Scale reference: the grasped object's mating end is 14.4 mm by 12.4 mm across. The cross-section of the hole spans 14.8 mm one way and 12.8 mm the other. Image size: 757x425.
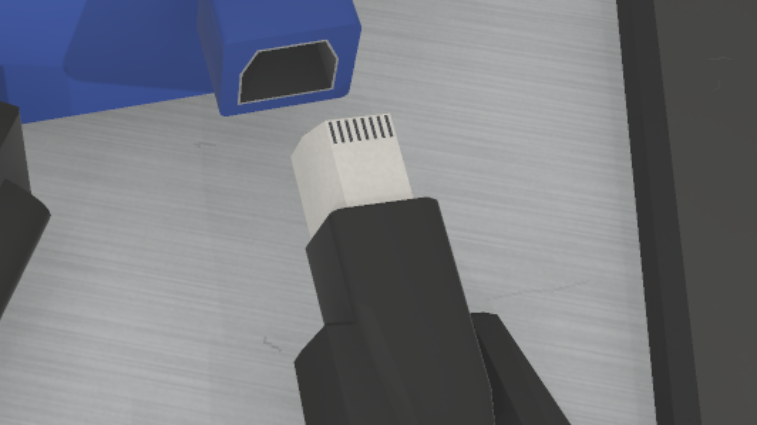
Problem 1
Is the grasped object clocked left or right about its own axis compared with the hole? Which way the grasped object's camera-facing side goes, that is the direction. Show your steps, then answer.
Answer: Across its tip, its midline runs from (299, 138) to (390, 127)
Matched to the hole, that would run from (298, 141) to (392, 125)
So it's rolled about 7° right
Answer: right
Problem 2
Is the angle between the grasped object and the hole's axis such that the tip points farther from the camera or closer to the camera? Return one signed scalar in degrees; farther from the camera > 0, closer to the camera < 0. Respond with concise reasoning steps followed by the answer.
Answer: If it were straight, the grasped object would be seen about 59° from end-on
It's seen about 69° from end-on
Its tail end leans 69 - 59 = 10° farther from the camera, so its tip points closer to the camera
Answer: -10
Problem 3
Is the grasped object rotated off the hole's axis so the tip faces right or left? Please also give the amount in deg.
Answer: right, 3°
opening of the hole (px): (288, 71)
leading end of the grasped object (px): (345, 133)
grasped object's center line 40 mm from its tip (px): (414, 391)
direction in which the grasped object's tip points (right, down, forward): [-0.19, -0.91, 0.36]
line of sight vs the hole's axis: 56°
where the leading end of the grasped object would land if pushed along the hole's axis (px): (323, 64)
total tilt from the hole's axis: 10°
